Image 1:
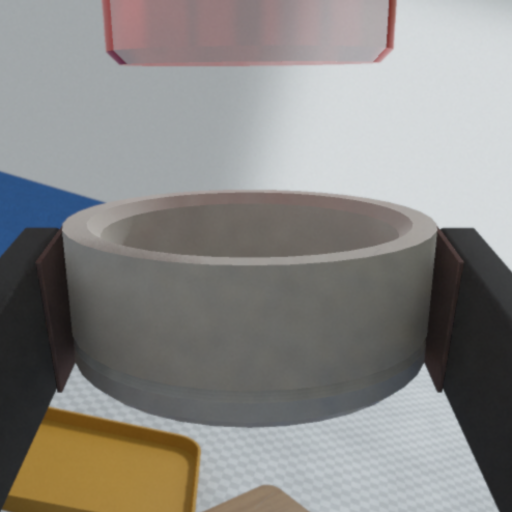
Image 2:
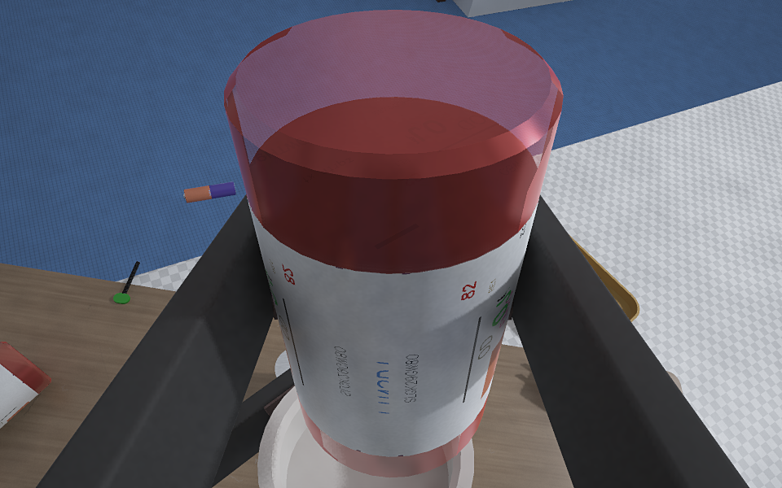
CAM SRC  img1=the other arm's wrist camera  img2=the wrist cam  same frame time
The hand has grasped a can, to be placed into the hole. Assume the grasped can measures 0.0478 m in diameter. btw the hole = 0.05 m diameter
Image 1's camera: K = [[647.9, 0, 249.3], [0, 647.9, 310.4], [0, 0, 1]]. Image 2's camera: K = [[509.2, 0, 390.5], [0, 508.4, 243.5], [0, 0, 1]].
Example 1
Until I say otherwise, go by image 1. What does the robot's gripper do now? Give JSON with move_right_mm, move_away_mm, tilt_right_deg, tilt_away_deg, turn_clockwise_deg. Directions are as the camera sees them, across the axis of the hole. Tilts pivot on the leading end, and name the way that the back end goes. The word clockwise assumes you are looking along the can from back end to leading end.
{"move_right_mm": 0.0, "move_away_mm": -9.0, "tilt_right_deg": 0, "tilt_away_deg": 1, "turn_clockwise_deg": 0}

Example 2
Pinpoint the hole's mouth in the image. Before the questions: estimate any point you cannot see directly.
(249, 217)

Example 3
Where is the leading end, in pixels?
(249, 64)

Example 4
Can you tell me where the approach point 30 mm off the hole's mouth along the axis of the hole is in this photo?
(249, 25)

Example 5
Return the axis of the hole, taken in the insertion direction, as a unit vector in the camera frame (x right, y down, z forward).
[0.00, 0.94, 0.33]

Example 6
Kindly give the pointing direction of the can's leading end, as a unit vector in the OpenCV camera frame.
[0.01, 0.94, 0.34]

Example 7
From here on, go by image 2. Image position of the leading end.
(392, 387)

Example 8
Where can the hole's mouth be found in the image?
(366, 448)

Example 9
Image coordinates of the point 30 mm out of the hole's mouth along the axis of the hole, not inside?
(364, 395)

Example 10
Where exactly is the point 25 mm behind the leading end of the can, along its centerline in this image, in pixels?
(392, 329)

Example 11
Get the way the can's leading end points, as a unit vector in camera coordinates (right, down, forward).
[0.00, 0.72, 0.70]

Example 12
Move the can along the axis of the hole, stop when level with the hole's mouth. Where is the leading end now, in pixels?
(391, 430)

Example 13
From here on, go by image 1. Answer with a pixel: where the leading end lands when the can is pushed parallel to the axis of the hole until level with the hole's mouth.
(249, 207)
